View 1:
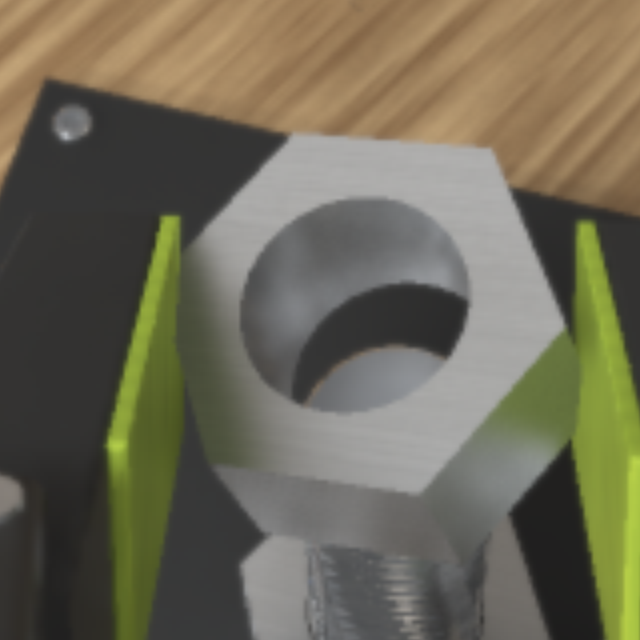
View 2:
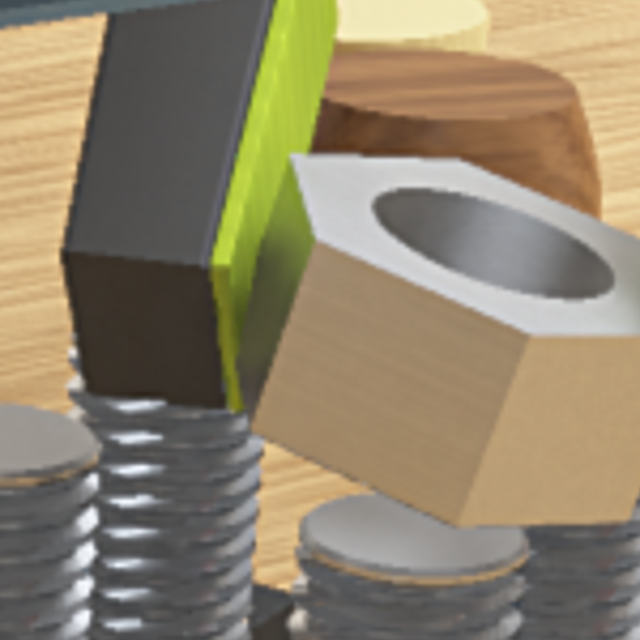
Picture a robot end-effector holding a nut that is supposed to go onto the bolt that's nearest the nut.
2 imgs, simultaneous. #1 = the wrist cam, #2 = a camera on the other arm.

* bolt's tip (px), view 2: (413, 529)
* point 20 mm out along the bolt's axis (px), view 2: (443, 238)
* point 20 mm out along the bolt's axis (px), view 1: (402, 324)
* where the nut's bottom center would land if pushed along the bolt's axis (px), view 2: (412, 536)
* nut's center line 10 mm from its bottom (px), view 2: (474, 293)
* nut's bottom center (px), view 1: (398, 382)
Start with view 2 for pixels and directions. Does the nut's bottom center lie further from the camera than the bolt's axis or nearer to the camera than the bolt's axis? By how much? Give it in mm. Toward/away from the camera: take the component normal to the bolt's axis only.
nearer, 1 mm
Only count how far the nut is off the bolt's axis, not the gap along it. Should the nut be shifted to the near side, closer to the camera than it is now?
No
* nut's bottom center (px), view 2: (422, 432)
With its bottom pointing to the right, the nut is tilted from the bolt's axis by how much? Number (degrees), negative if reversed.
-14
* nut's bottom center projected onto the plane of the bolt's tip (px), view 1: (397, 421)
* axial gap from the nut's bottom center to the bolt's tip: 7 mm
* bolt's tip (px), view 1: (398, 437)
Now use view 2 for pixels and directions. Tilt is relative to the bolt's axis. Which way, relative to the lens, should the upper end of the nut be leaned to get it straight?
Away from the lens
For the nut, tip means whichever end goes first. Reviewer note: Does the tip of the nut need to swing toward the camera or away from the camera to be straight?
The tip needs to swing 2° toward the camera.
